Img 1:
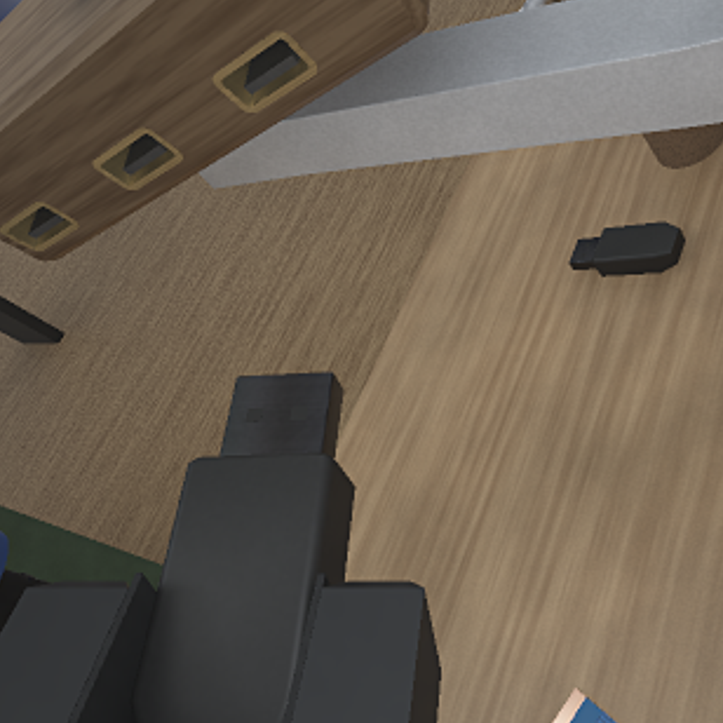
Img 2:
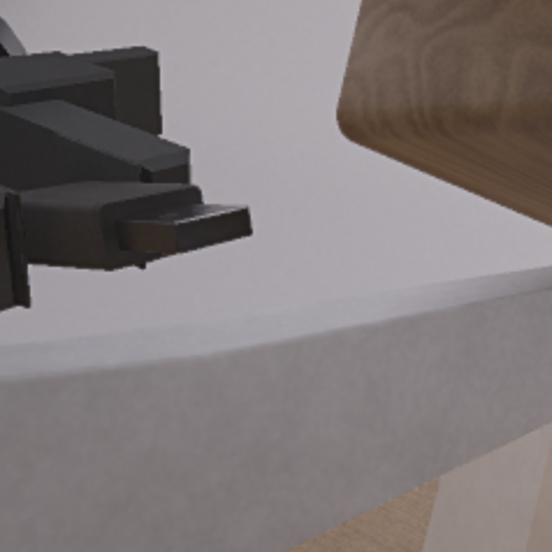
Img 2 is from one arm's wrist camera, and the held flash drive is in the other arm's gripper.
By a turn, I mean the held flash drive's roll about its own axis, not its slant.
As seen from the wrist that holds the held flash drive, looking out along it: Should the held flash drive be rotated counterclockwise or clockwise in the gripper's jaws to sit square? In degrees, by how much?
clockwise, 4.2 deg
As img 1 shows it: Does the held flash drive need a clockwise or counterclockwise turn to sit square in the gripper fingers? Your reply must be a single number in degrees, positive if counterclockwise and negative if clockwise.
-4.2
